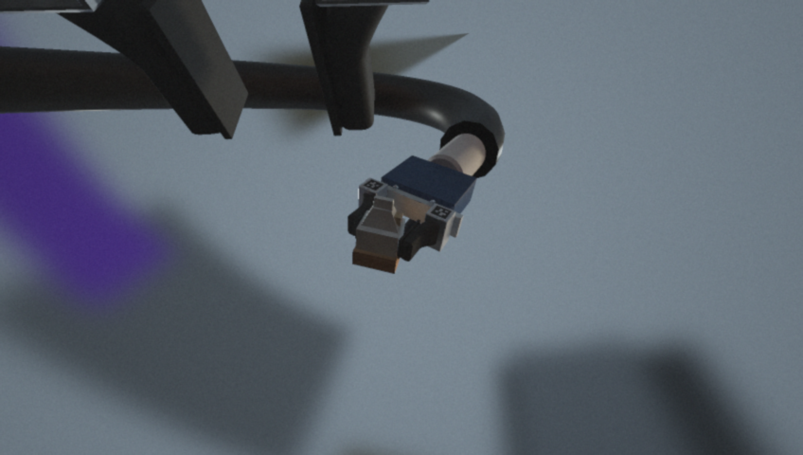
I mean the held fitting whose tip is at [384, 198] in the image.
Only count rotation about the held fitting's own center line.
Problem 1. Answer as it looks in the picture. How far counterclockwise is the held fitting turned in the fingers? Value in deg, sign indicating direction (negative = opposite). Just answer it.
17.3
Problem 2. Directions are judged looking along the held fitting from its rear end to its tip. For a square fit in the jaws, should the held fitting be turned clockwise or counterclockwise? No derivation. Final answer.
counterclockwise
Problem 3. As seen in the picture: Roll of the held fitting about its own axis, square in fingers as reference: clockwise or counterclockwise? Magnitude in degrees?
17.3° counterclockwise
